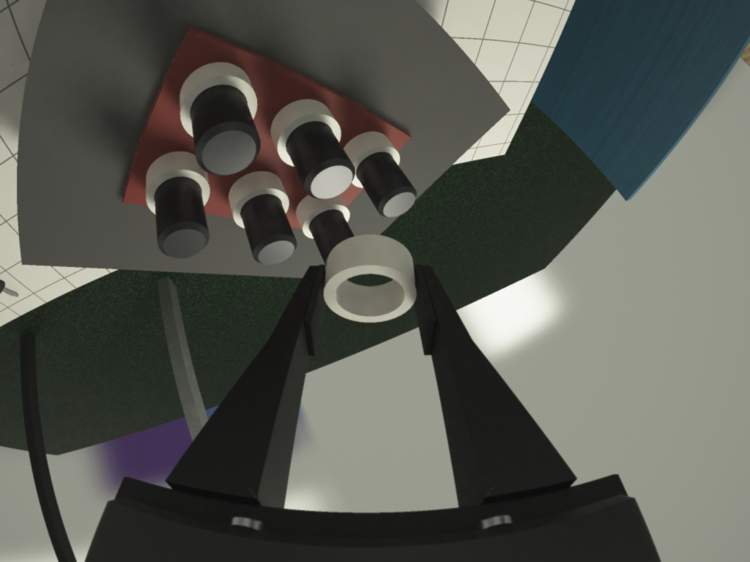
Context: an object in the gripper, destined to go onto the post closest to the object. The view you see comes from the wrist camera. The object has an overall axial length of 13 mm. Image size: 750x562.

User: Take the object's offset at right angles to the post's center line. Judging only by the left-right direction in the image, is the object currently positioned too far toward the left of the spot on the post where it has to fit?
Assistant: Yes
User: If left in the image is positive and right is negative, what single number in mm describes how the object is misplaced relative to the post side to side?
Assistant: +2 mm
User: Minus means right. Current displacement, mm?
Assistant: 2 mm
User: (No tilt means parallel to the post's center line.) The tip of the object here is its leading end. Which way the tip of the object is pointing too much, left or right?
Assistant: It points too much to the right.
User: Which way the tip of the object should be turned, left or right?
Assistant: It should be turned to the left.
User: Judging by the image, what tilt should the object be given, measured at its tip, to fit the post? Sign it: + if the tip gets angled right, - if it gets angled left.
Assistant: -19.5°
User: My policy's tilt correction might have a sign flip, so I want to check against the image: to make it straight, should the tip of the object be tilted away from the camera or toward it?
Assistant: The tip should be tilted toward the camera.
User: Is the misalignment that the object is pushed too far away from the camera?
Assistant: Yes
